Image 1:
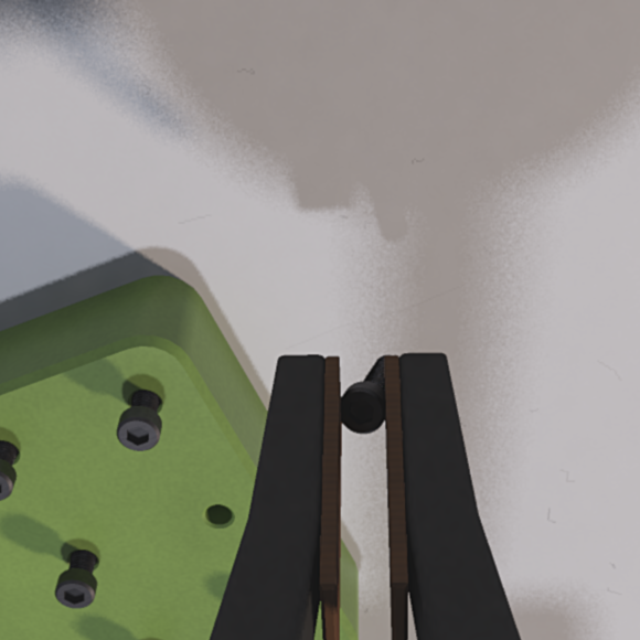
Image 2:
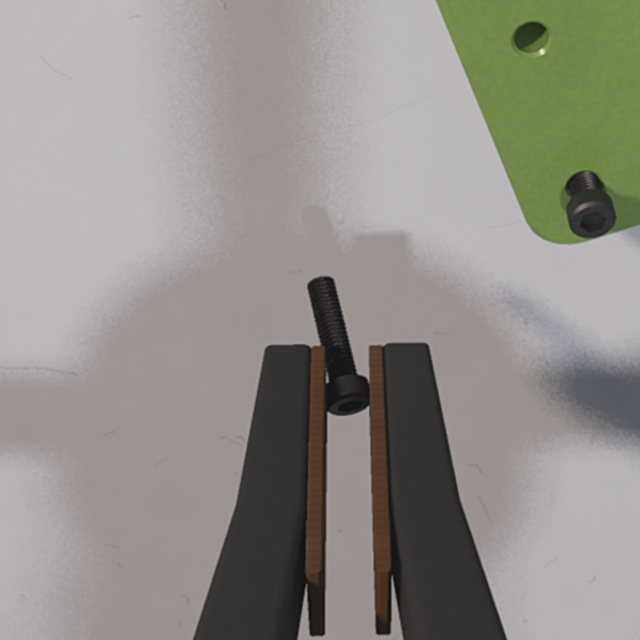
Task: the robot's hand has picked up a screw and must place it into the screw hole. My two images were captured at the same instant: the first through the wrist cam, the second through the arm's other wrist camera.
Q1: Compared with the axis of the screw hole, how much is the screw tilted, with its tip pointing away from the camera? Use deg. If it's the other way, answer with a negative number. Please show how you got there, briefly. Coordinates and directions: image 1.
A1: Tip at (388, 367)
10 mm back along its center line: (374, 389)
If it were straight, that would be at (390, 411)
The difference has a component of 17.4 px nearer to the camera
At about 6.12 px/mm, that's 17.4 / 6.12 = 2.8 mm
Its tail end leans asin(2.8 / 10) = 16° that way, so its tip points further from the camera
Final answer: 16

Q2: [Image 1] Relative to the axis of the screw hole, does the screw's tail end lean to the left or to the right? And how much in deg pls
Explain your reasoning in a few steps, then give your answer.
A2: Tip at (388, 367)
10 mm back along its center line: (374, 389)
If it were straight, that would be at (390, 411)
The difference has a component of 17.3 px to the left
At about 7.59 px/mm, that's 17.3 / 7.59 = 2.3 mm
Its tail end leans asin(2.3 / 10) = 13° that way, so its tip points to the right
Final answer: Left, 13°

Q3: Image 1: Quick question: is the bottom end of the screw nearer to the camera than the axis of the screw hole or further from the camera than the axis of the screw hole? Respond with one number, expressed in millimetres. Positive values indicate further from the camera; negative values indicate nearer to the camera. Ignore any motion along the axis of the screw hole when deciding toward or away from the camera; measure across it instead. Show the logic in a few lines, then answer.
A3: Image 1: tip at (388, 367), screw hole at (218, 516)
Image 2: tip at (320, 283), screw hole at (531, 39)
Let g be the gap along the axis, d the offset away from image 1's camera, and s the offset to the right in image 1
s ≈ 23.6 mm
In image 1 it looks -22.9 mm out along the axis: 0.67 g + 0.74 d - 0.06 s = -22.9
In image 2 it looks 24.6 mm out along the axis: 0.52 g - 0.8 d - 0.3 s = 24.6
Solving: g = 6.8 mm, d = -35.2 mm
Final answer: -35.2

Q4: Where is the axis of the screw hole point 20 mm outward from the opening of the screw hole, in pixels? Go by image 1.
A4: (205, 610)

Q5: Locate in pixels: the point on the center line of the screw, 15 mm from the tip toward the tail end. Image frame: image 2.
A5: (343, 380)

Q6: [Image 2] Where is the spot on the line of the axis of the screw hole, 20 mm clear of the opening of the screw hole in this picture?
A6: (552, 134)

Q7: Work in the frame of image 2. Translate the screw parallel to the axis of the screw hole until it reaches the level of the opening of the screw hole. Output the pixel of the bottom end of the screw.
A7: (321, 250)

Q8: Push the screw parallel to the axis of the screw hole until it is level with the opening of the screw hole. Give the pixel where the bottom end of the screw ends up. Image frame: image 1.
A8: (387, 339)

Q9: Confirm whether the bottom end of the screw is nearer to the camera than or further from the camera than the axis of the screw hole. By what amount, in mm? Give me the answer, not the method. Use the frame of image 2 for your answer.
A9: Further, 30.4 mm

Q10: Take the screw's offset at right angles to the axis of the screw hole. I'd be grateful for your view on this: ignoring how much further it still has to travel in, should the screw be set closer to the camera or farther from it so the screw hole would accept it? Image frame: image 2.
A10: closer
